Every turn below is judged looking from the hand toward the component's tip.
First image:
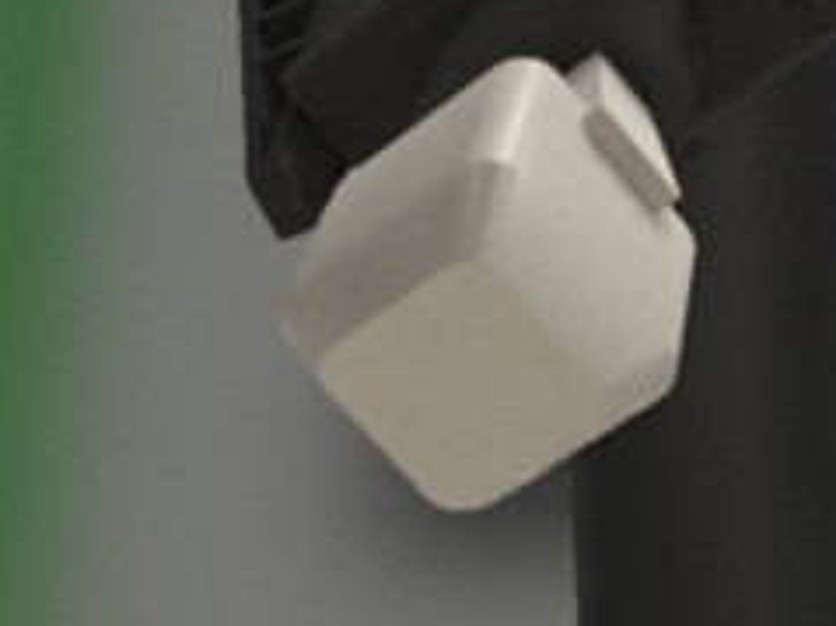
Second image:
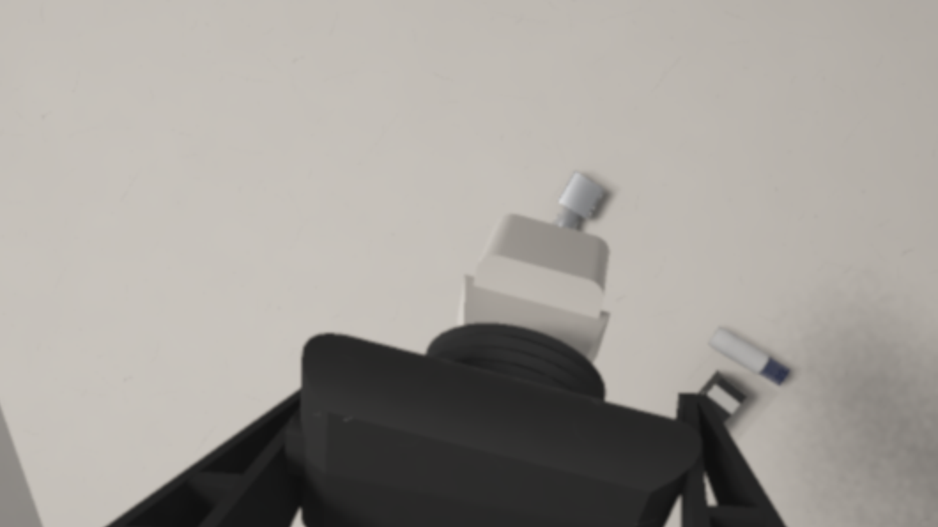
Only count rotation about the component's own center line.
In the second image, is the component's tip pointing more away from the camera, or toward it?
Away
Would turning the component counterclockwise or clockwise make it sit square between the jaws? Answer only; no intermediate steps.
Counterclockwise
